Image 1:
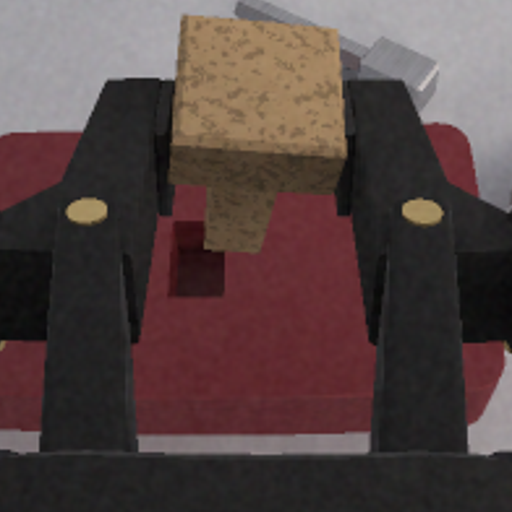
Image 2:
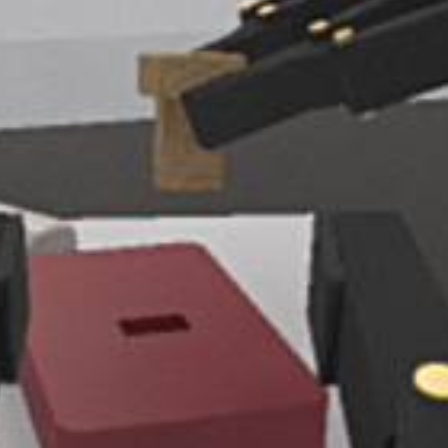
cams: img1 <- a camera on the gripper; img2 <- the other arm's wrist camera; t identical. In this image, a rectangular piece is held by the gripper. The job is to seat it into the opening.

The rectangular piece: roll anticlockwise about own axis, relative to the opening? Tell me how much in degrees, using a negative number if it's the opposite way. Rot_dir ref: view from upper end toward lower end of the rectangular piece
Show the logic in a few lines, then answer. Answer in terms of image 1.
Across its lower end, its midline runs from [210, 209] to [253, 212]
Matched to the opening, that would run from [210, 209] to [253, 212]
So it's rolled about 0°
=> 0

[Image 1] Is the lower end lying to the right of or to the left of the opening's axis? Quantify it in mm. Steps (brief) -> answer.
Lower end at [232, 211], opening at [197, 258]
Gap along the axis ≈ 34.1 mm
Pushed straight in, it lands at [242, 307]
Its miss has a component of 37.8 px to the right
Scale that way ≈ 4.98 px/mm
Offset = 37.8 / 4.98 = 7.6 mm
=> 7.6 mm right

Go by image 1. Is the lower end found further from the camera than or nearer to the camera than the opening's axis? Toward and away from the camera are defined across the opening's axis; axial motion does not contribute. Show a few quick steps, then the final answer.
Image 1: lower end at [232, 211], opening at [197, 258]
Image 2: lower end at [187, 189], opening at [154, 324]
Let g be the gap along the axis, d the offset away from image 1's camera, and s the offset to the right in image 1
s ≈ 7.6 mm
In image 1 it looks 6.8 mm out along the axis: 0.52 g + 0.85 d - 0.03 s = 6.8
In image 2 it looks 36.0 mm out along the axis: 0.91 g - 0.16 d + 0.38 s = 36.0
Solving: g = 34.2 mm, d = -12.6 mm
=> nearer

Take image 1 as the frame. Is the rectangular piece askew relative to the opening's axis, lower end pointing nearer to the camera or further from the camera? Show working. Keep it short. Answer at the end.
Lower end at [232, 211]
30 mm back along its center line: [255, 103]
If it were straight, that would be at [219, 92]
The difference has a component of 13.8 px nearer to the camera
At about 5.34 px/mm, that's 13.8 / 5.34 = 2.6 mm
Its upper end leans asin(2.6 / 30) = 5° that way, so its lower end points further from the camera
=> further

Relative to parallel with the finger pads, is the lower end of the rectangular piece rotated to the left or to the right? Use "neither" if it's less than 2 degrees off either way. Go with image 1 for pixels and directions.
left
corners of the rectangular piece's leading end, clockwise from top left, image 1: [212, 173], [253, 176], [253, 250], [209, 247]
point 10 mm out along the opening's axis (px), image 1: [192, 232]
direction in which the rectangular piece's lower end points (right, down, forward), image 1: [-0.12, 0.59, 0.80]
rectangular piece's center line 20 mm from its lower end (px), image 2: [188, 113]
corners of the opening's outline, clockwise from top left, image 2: [115, 320], [181, 313], [193, 329], [125, 337]
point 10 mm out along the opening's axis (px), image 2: [154, 290]
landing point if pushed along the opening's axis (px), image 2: [185, 306]

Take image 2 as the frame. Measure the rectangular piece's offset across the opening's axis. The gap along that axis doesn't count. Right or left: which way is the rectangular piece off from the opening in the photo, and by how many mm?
Right, 8.5 mm

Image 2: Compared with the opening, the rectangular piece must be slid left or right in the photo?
Left
